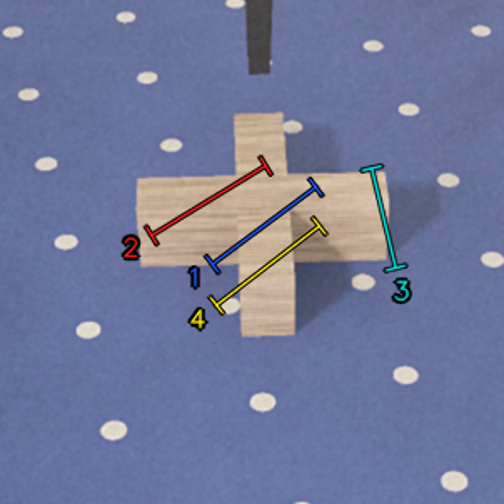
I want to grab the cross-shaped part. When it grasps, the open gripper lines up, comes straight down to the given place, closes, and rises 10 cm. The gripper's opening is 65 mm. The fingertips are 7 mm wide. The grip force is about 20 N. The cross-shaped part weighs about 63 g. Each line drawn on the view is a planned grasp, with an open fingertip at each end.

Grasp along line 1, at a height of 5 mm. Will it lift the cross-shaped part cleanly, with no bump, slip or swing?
Yes.
